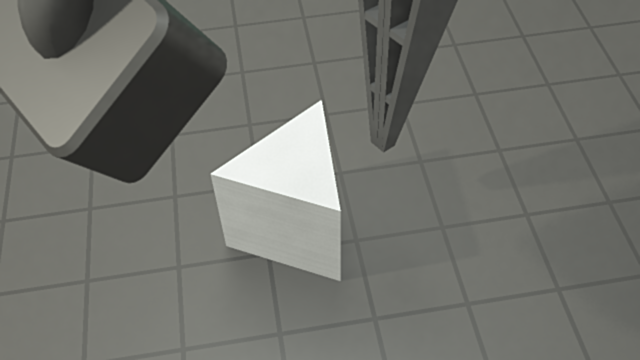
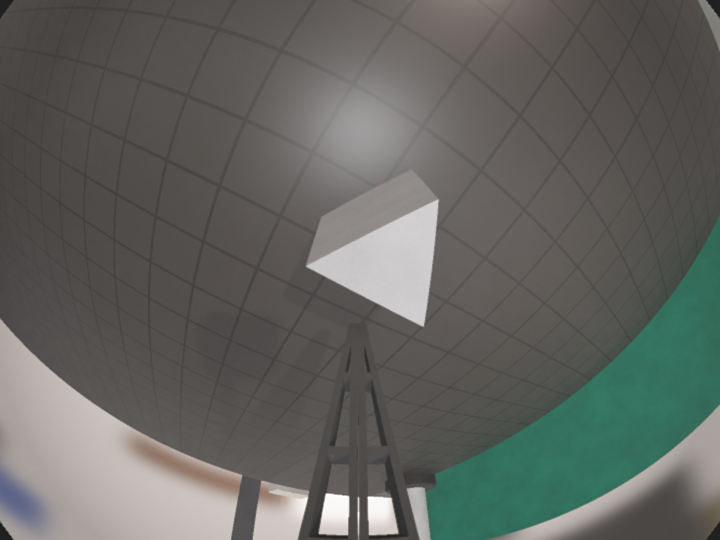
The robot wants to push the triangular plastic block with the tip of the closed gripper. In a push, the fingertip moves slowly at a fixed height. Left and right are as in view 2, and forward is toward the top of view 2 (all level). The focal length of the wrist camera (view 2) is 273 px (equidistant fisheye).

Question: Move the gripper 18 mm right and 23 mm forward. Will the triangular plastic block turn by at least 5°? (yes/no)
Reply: yes

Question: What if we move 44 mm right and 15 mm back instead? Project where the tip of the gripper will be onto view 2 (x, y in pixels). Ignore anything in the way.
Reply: [452, 346]

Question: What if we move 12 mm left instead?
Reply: [328, 327]
